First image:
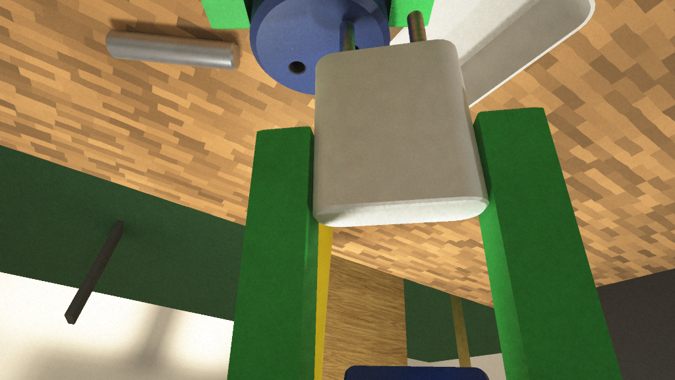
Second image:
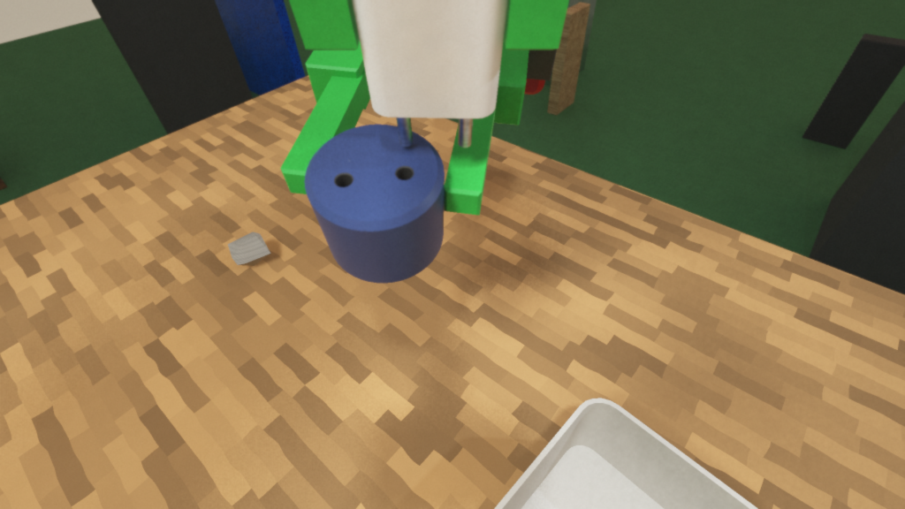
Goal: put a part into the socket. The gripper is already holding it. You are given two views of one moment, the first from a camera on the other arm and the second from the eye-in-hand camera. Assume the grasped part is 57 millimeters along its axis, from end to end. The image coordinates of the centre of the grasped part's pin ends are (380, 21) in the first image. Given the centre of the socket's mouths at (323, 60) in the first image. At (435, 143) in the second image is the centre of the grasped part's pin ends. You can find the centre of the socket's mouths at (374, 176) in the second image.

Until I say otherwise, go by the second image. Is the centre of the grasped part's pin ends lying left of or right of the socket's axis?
Right
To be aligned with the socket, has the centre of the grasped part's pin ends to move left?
Yes
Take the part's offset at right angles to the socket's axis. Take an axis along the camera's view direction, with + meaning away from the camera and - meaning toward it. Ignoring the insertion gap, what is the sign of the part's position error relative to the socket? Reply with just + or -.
+
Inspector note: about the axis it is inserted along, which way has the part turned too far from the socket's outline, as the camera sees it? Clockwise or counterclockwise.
clockwise
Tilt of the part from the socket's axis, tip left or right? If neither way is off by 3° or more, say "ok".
ok
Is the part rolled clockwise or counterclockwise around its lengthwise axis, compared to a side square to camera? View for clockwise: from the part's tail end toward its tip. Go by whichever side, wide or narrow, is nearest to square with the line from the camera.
Clockwise
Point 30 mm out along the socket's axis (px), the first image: (324, 138)
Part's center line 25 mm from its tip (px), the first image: (386, 92)
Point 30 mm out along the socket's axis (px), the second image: (358, 98)
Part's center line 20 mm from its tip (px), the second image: (433, 92)
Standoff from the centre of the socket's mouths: 1.9 mm
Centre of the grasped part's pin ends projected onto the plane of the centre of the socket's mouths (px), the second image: (435, 147)
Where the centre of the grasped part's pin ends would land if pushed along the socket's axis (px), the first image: (379, 16)
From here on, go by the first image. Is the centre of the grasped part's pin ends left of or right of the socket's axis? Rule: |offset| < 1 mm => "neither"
Right
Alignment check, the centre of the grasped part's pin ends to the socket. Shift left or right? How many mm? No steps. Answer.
17.8 mm left
